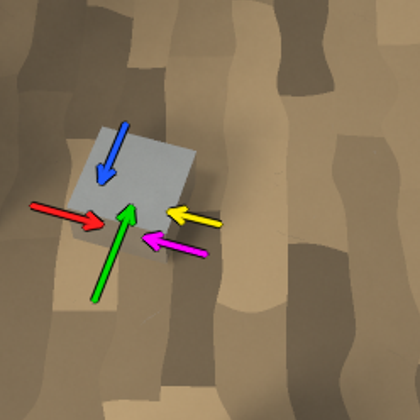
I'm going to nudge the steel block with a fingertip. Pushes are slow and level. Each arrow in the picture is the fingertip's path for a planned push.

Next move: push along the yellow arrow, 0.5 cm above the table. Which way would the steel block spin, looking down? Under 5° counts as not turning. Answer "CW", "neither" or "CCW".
neither
